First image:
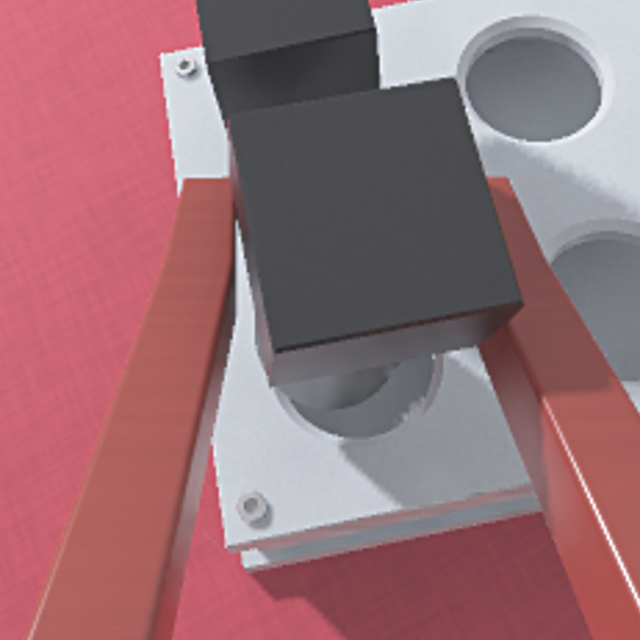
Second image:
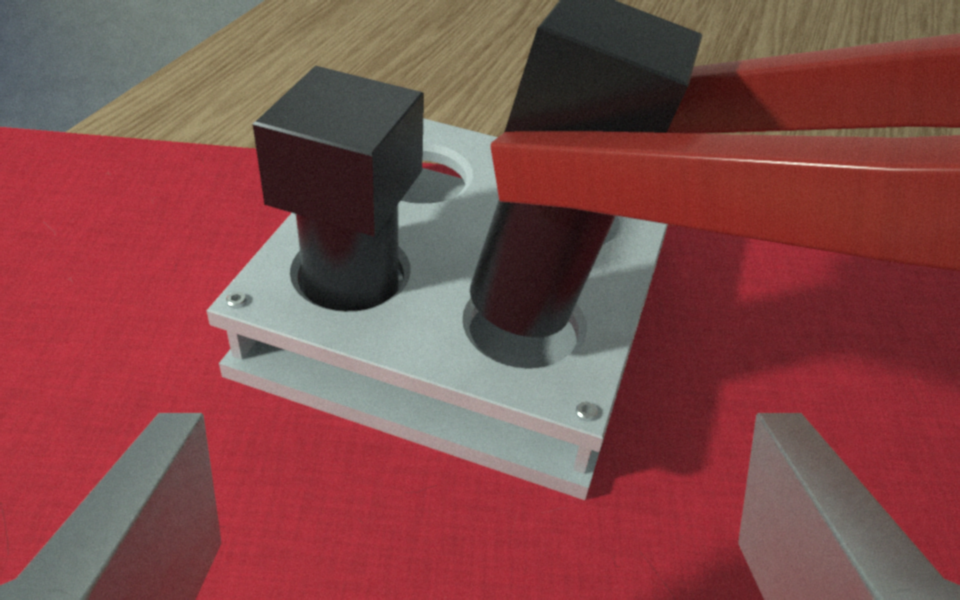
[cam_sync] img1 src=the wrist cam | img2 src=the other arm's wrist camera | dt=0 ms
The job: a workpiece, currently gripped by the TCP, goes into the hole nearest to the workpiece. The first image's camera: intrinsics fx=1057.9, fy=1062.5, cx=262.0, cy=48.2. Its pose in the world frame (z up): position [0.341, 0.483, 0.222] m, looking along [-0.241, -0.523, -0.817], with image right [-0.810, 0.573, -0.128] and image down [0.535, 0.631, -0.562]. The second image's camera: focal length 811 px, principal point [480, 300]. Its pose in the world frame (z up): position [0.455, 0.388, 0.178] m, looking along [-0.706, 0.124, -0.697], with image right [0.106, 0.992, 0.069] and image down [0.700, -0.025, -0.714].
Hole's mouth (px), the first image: [354, 355]
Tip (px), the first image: [327, 333]
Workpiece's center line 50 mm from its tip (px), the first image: [353, 255]
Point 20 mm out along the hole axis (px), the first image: [348, 316]
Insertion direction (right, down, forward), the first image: [0.13, 0.56, 0.82]
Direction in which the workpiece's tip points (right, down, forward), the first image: [-0.02, 0.45, 0.89]
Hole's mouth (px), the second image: [524, 321]
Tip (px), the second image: [520, 300]
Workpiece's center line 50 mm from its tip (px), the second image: [588, 126]
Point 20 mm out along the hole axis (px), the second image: [533, 264]
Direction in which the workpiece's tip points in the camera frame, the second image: [-0.25, 0.73, 0.63]
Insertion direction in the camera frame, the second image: [-0.07, 0.71, 0.70]
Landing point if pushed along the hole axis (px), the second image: [515, 330]
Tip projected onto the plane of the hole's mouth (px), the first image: [332, 353]
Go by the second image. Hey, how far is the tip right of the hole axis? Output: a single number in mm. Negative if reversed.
-2
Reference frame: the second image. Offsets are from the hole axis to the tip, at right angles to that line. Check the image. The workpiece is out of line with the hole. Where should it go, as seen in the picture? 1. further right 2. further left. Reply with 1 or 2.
1
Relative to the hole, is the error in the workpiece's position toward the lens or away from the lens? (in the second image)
Toward the lens
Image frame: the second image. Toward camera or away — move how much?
4 mm away from the camera.
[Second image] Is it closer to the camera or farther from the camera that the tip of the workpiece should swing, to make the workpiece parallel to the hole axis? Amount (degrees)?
Farther, 5°
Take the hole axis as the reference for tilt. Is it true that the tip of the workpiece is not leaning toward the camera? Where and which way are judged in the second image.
No
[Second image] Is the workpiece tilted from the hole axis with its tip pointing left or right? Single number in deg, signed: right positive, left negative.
-10
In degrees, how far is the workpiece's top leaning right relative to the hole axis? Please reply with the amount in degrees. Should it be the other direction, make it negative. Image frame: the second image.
10
